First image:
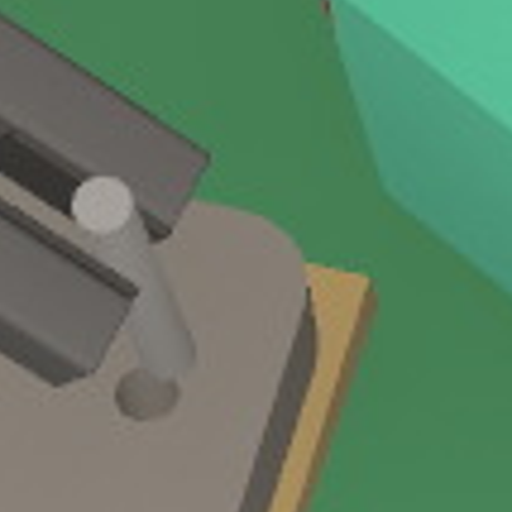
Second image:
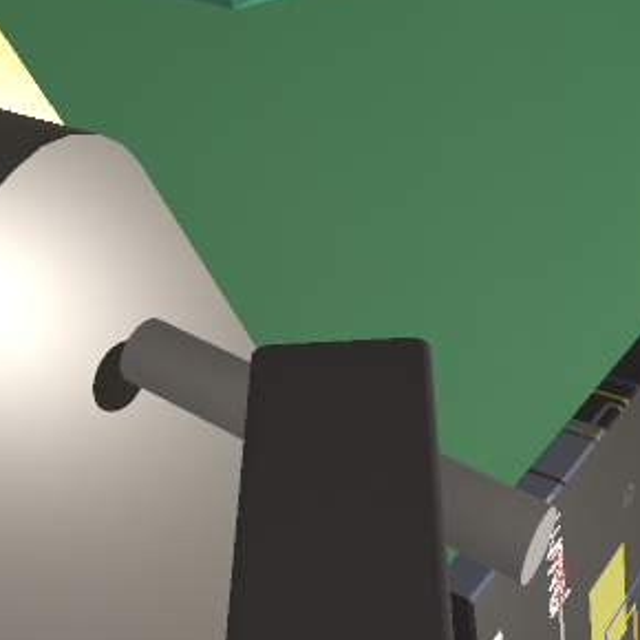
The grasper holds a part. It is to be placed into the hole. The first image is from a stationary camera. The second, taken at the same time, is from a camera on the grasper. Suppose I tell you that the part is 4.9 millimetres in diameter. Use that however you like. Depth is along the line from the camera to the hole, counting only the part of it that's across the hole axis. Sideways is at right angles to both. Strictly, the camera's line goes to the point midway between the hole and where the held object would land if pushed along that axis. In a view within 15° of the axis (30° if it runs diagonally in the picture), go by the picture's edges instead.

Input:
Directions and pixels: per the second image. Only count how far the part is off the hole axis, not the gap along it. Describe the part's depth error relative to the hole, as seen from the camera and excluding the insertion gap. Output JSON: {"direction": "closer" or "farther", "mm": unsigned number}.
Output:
{"direction": "closer", "mm": 2.1}

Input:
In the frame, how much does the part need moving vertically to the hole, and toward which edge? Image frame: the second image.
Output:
2.3 mm, toward the bottom edge

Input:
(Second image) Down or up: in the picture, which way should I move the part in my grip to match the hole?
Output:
down

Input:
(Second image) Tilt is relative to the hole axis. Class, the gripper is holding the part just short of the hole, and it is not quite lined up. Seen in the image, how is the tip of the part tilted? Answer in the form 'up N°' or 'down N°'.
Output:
up 3°

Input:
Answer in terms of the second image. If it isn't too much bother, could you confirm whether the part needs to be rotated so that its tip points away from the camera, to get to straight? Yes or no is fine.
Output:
Yes

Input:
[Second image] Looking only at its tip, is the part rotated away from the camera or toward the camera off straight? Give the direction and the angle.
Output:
Toward the camera, 6°
